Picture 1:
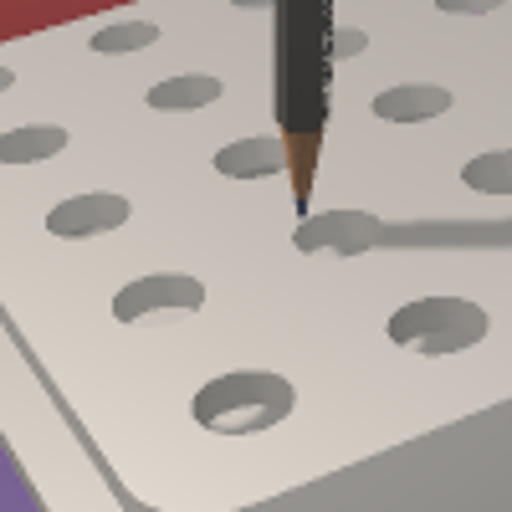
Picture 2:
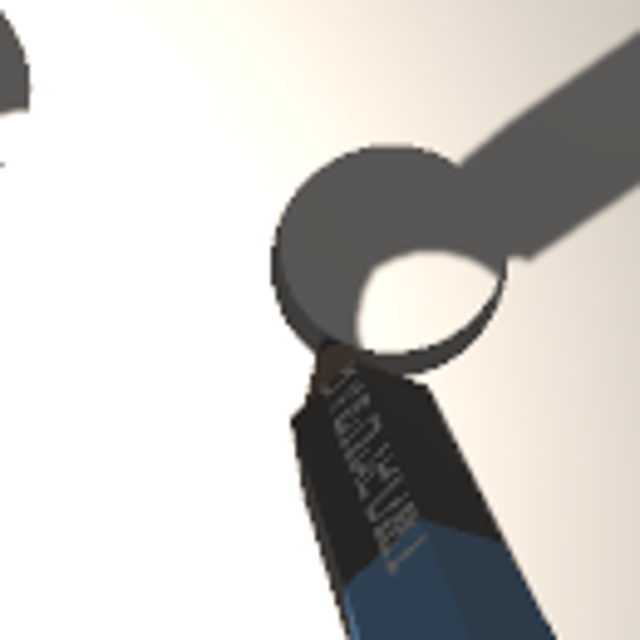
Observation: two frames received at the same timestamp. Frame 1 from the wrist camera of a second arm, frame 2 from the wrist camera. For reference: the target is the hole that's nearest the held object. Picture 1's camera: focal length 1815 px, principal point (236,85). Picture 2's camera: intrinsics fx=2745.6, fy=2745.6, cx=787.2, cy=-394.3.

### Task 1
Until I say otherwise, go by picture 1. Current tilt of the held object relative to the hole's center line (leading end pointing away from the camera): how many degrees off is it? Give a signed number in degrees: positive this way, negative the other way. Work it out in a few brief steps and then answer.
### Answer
If it were straight, the held object would be seen about 59° from end-on
It's seen about 52° from end-on
Its tail end leans 59 - 52 = 7° nearer to the camera, so its leading end points further from the camera
So: 7
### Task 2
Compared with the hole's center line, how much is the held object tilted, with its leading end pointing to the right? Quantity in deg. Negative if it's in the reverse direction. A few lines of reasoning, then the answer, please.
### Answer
Leading end at (301,219)
30 mm back along its center line: (302,70)
If it were straight, that would be at (279,60)
The difference has a component of 22.0 px to the right
At about 6.27 px/mm, that's 22.0 / 6.27 = 3.5 mm
Its tail end leans asin(3.5 / 30) = 7° that way, so its leading end points to the left
So: -7
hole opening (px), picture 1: (338,233)
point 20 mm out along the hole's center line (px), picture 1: (324,129)
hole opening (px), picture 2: (389,261)
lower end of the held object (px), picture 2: (327,344)
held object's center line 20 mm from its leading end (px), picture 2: (364,436)
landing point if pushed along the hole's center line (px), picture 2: (331,328)
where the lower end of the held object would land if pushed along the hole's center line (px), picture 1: (304,238)
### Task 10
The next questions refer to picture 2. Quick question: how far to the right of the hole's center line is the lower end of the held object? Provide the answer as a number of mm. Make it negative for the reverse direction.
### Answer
-3.8
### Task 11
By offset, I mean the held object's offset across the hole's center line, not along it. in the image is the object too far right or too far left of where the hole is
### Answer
too far left
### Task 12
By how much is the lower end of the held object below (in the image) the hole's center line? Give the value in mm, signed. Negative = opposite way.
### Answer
4.3
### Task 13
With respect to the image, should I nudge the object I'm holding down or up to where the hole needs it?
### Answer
up
